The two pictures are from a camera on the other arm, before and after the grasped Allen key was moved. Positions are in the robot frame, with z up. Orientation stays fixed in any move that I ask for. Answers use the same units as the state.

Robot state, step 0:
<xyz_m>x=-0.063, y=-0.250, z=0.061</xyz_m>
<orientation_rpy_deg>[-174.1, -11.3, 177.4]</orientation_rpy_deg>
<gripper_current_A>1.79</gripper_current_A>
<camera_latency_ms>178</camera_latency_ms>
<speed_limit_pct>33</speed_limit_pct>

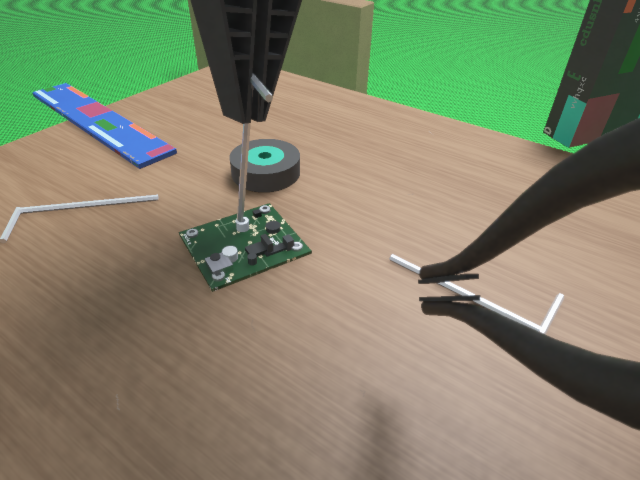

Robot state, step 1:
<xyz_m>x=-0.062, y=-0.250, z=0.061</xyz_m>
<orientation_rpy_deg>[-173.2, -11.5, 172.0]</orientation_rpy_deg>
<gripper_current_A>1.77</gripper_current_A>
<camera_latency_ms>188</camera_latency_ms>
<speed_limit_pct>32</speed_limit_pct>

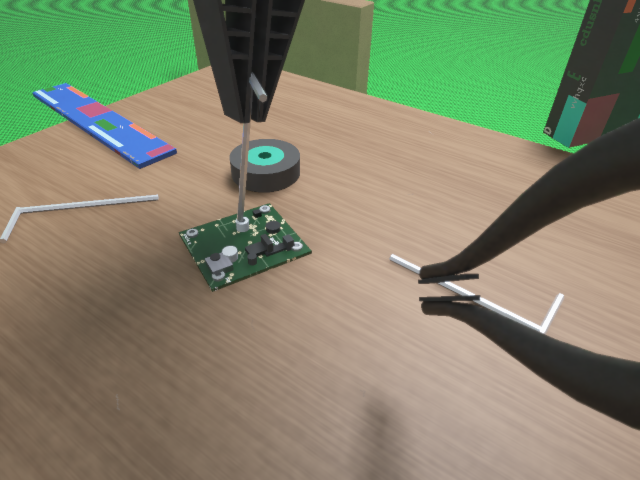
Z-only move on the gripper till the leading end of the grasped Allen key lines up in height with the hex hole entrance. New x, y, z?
x=-0.062, y=-0.250, z=0.061

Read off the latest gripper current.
1.77 A

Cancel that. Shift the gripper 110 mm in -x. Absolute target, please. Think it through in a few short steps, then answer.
Now at x=-0.062, y=-0.250, z=0.061
Move by x=-0.110, y=0.000, z=0.000
x: -0.062 - 0.110 = -0.172
y: -0.250 + 0.000 = -0.250
z: 0.061 + 0.000 = 0.061
=> x=-0.172, y=-0.250, z=0.061
